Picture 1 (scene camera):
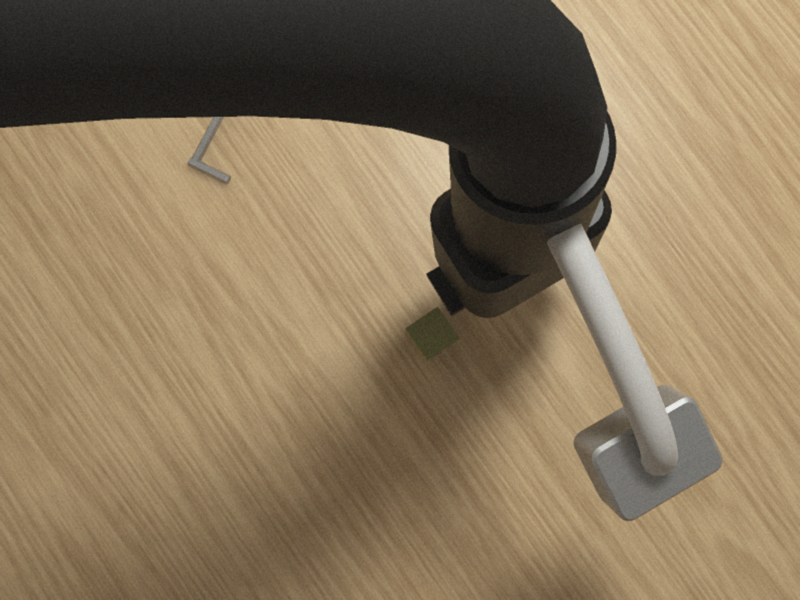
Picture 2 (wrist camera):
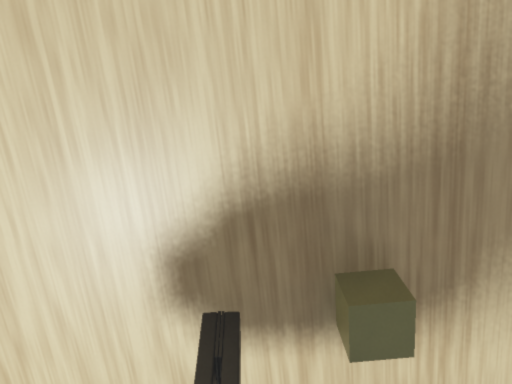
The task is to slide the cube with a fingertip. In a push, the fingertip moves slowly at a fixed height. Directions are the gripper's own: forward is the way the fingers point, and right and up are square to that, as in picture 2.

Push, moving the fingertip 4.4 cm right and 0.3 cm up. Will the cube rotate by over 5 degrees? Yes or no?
No

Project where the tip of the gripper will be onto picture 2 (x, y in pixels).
[350, 314]
